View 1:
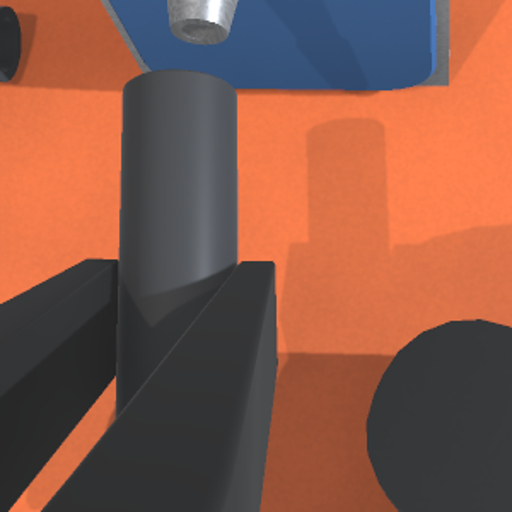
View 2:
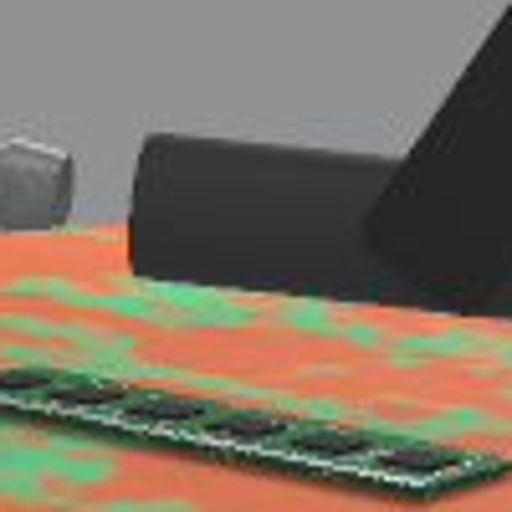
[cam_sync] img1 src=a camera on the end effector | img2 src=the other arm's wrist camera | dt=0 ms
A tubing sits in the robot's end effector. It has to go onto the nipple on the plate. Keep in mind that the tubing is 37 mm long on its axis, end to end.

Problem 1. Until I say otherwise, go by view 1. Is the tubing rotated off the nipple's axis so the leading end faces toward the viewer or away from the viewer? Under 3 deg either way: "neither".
neither

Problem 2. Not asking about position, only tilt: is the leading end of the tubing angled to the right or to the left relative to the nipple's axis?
left

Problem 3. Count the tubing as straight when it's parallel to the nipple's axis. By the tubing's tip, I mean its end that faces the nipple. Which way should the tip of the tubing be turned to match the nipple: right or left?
Right

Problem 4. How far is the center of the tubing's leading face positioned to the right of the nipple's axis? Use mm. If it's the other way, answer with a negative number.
-2

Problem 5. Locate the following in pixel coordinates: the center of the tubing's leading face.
[180, 92]

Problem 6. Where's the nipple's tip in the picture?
[199, 32]

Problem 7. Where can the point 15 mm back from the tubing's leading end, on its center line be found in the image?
[179, 228]

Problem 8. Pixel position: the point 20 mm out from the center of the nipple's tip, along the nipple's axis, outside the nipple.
[186, 211]

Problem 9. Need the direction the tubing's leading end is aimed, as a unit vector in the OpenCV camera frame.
[-0.05, -0.97, 0.25]

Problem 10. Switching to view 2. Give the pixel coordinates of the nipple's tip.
[64, 191]

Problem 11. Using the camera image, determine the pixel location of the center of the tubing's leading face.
[142, 205]

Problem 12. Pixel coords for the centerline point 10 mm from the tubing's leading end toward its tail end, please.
[267, 218]

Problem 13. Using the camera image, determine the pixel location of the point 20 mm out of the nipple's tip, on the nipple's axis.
[310, 220]

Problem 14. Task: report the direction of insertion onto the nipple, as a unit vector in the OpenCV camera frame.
[-0.93, -0.13, 0.34]

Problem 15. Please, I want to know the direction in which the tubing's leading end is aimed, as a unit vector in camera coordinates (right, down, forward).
[-0.95, -0.12, 0.28]

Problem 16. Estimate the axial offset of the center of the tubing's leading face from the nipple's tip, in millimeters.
7

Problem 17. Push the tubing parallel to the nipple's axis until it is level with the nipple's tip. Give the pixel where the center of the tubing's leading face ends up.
[59, 195]

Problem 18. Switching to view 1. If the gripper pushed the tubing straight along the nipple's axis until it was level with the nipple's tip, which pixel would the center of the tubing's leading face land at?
[184, 32]

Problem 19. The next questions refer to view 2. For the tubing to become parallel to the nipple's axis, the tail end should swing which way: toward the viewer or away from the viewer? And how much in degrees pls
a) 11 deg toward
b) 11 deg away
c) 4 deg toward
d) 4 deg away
c
